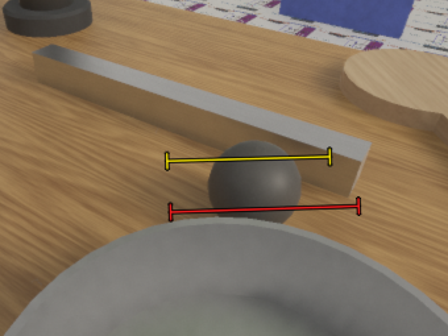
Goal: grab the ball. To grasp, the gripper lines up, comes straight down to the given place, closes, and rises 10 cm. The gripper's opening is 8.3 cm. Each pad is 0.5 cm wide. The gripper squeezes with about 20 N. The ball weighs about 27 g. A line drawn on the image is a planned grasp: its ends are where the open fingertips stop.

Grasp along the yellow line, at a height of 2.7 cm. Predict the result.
It slips out of the fingers as they lift.
